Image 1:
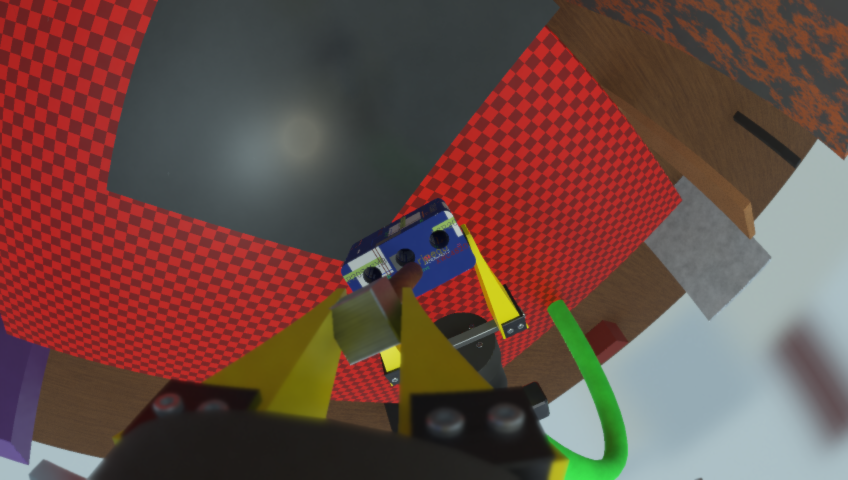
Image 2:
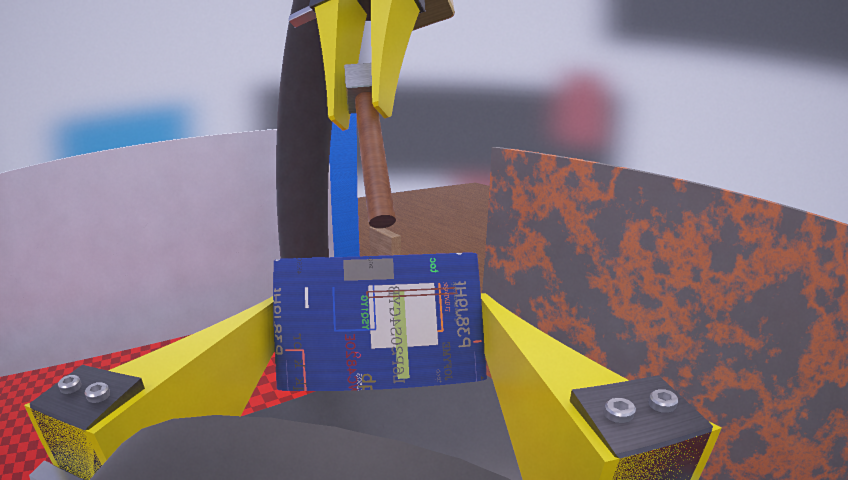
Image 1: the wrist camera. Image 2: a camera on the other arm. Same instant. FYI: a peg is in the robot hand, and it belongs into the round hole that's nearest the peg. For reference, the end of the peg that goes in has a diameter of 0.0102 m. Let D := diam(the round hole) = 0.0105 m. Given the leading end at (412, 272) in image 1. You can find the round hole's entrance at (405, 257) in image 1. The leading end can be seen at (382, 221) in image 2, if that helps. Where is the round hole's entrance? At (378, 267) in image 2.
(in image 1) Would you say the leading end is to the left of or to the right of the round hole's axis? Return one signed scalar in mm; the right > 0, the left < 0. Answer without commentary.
+3.4
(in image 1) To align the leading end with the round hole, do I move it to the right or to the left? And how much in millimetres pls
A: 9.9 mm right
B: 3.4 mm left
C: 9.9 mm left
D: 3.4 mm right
B
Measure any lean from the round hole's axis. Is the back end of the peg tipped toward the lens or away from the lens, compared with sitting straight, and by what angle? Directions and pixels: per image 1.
Toward the lens, 9.4°
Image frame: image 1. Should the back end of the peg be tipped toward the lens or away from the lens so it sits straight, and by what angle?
Away from the lens, 9.4°
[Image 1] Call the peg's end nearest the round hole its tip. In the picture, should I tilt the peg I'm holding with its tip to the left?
Yes
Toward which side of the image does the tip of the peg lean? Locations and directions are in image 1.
Right
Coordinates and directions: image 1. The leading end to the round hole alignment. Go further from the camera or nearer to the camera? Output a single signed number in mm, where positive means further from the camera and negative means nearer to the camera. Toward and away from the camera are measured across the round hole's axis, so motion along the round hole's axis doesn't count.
-2.1
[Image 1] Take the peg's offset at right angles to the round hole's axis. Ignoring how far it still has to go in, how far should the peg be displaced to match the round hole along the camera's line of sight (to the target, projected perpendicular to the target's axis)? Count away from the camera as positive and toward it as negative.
-2.1 mm
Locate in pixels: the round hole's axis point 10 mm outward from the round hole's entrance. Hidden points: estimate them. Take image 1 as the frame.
(405, 263)
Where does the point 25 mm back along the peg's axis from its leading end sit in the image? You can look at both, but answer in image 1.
(402, 283)
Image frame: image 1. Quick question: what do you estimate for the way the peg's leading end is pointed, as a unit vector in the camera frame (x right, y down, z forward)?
[0.14, -0.10, 0.99]
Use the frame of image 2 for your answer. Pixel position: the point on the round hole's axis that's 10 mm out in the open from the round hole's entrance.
(377, 241)
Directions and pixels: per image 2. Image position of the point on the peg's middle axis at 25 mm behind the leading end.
(374, 168)
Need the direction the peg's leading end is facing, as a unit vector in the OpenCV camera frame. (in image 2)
[0.18, 0.88, -0.43]
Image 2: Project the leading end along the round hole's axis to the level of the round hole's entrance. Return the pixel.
(384, 265)
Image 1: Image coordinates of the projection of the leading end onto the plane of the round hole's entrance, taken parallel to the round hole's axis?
(411, 261)
